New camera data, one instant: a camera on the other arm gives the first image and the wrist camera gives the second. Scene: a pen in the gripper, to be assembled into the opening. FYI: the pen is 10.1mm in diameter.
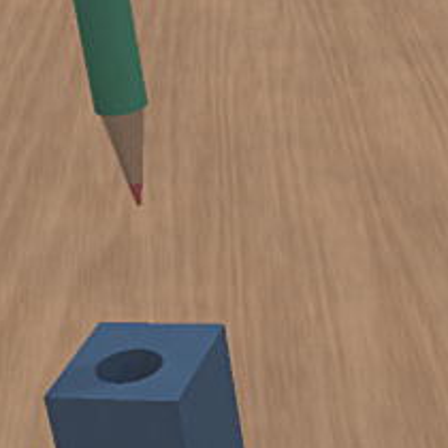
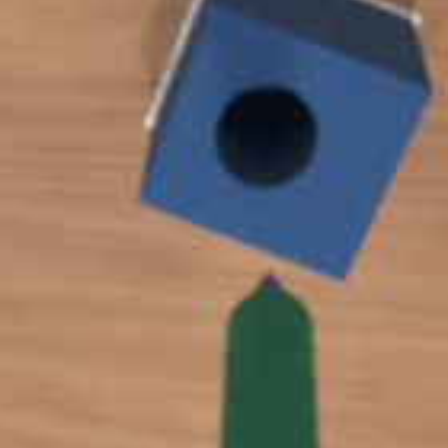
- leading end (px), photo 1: [139, 205]
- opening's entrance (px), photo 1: [128, 366]
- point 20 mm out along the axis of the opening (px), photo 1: [111, 277]
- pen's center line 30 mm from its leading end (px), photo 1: [110, 50]
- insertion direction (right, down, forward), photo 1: [0.15, 0.82, 0.55]
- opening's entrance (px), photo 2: [266, 137]
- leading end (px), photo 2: [269, 274]
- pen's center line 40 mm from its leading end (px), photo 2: [269, 398]
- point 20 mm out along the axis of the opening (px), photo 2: [265, 179]
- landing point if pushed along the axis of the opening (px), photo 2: [270, 194]
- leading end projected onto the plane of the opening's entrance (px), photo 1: [167, 357]

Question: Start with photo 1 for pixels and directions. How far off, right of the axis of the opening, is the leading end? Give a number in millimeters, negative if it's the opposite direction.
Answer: 8

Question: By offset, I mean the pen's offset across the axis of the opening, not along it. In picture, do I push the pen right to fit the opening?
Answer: No

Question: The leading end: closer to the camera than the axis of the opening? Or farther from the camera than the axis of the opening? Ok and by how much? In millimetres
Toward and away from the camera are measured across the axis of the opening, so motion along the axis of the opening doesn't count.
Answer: 0 mm

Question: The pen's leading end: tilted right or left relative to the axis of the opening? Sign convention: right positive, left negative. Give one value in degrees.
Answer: 0
